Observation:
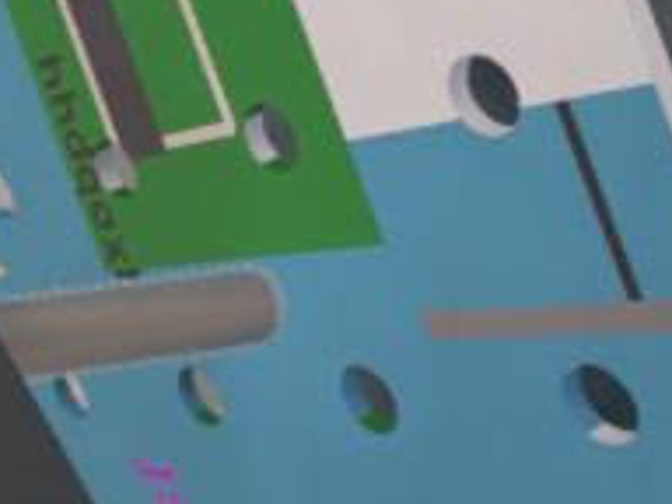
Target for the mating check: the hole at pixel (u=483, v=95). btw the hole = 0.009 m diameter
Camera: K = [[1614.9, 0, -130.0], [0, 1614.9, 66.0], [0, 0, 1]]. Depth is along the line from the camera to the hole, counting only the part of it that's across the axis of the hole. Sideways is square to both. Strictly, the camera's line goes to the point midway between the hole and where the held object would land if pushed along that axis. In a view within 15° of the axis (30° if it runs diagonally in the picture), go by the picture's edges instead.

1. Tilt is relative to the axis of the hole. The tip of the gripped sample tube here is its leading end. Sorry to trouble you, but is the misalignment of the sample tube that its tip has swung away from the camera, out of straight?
No
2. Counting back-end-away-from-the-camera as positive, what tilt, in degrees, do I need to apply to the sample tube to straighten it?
-5.0 degrees
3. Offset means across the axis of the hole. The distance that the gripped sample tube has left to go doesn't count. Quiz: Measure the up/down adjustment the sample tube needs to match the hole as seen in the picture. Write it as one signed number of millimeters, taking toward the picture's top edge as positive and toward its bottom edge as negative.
+9 mm
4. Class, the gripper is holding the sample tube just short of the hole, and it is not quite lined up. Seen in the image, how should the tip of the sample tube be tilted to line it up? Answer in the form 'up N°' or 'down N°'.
up 16.2°
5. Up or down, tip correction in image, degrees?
Up 16.2°
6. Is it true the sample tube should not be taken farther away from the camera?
Yes
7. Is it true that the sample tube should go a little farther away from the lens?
No
